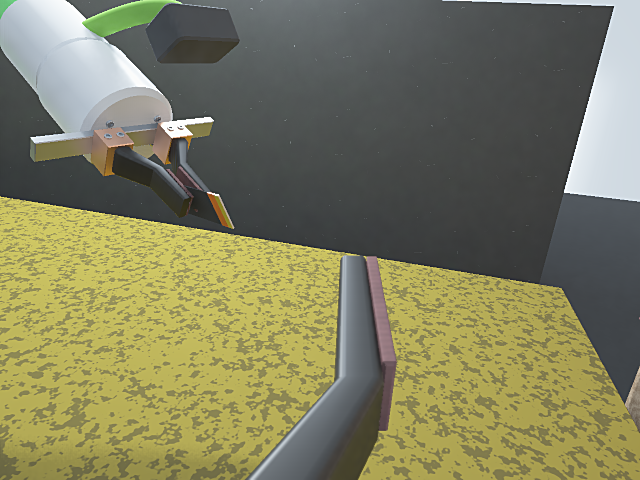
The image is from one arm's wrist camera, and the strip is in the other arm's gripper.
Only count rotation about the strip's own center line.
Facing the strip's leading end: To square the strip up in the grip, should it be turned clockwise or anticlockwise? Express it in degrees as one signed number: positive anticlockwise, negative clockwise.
-23
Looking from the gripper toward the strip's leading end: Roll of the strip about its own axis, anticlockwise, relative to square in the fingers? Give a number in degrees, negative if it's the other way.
-23
